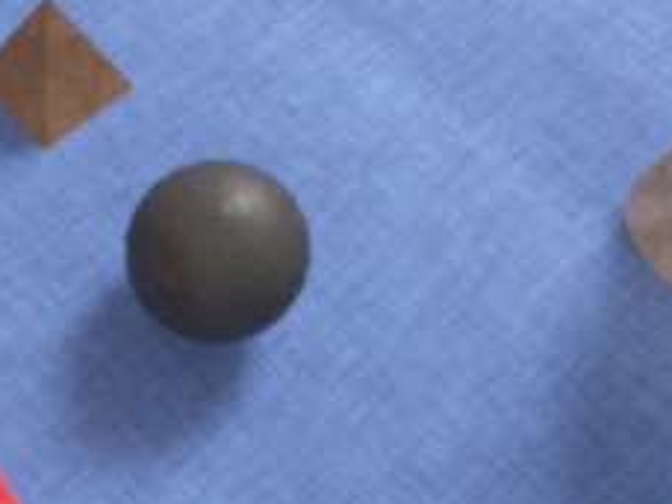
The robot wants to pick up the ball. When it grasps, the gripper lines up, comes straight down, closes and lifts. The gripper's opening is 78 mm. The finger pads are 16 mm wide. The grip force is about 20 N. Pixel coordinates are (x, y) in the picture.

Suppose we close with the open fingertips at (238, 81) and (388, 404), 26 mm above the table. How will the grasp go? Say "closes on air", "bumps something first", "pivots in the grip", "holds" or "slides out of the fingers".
slides out of the fingers
